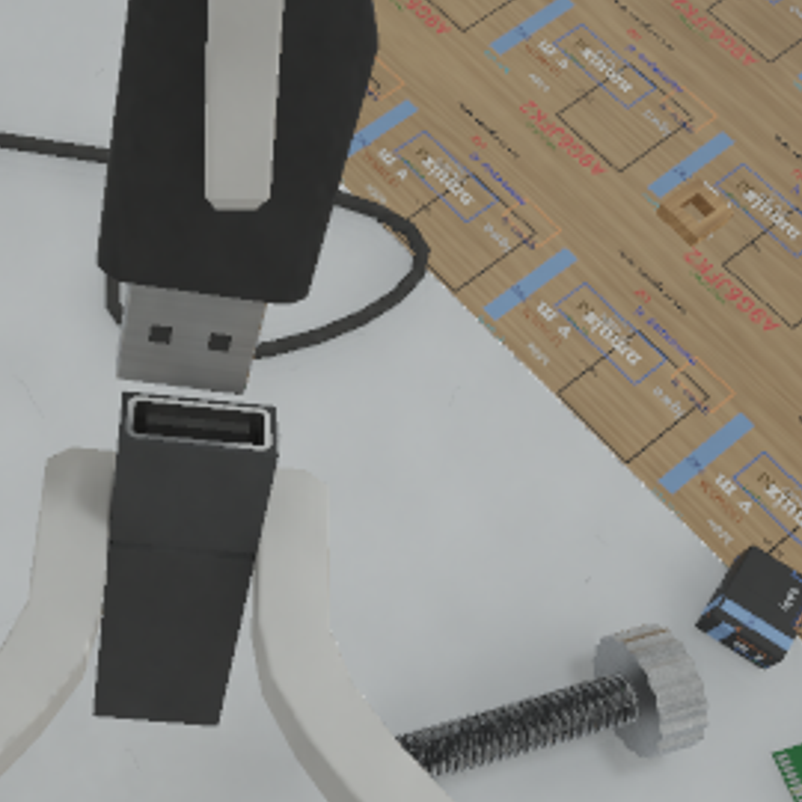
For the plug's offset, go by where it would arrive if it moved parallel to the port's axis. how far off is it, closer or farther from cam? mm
farther, 2.9 mm
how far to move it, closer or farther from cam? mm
closer, 2.9 mm
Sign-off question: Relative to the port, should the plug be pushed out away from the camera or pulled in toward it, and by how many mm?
In toward the camera, 2.9 mm
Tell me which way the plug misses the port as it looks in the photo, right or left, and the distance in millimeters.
Left, 2.4 millimeters
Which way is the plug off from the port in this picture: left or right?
left
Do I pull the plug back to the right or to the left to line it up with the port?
right
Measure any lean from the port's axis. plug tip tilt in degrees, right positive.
-3.0
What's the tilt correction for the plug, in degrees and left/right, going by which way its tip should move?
3.0° right
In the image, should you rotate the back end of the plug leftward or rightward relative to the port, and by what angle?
Leftward, 3.0°
